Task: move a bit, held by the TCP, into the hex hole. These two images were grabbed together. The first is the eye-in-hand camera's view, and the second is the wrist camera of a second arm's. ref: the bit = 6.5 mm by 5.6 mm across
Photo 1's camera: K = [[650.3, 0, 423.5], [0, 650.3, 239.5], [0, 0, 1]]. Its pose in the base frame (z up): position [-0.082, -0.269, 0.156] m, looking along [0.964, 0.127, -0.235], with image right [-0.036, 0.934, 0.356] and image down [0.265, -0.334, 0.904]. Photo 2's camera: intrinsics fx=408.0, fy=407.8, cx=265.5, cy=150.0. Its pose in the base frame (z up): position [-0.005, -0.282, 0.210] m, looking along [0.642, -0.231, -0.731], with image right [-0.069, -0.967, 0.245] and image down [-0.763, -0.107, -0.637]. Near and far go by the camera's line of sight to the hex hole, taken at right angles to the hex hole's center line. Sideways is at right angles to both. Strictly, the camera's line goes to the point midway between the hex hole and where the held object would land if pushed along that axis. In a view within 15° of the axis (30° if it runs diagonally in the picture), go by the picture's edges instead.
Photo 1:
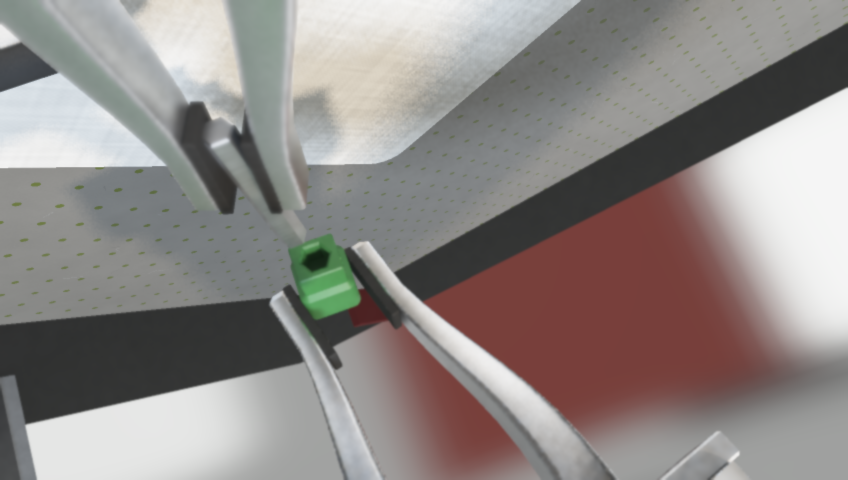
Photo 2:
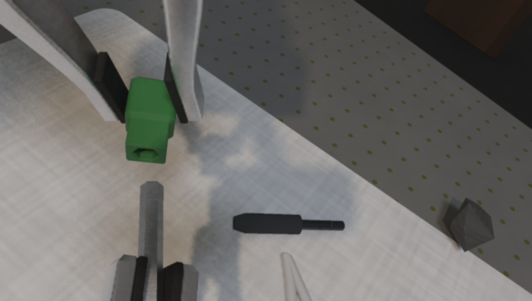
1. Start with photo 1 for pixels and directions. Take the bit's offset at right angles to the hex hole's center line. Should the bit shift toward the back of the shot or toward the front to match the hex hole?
Toward the front

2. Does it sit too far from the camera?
Yes.
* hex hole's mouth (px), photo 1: (315, 257)

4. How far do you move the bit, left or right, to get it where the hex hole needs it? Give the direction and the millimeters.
2 mm right
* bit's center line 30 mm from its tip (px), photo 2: (149, 292)

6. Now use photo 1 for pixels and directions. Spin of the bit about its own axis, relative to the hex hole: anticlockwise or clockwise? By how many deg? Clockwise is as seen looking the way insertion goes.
0 degrees
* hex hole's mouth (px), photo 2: (146, 154)
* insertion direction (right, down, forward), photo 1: [0.03, 0.44, 0.90]
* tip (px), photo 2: (152, 184)
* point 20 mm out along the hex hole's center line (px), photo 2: (136, 220)
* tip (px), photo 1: (294, 236)
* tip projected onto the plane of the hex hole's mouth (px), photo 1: (301, 251)
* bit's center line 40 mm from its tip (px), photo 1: (226, 145)

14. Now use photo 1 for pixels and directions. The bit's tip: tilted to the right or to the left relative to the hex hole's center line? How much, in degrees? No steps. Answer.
right, 5 degrees

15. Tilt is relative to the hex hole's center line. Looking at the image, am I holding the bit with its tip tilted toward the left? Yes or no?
No
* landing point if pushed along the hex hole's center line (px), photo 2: (155, 160)
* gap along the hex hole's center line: 0.8 cm
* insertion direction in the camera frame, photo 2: [-0.02, -0.87, 0.49]

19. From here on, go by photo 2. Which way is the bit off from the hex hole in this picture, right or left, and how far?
Right, 3 mm
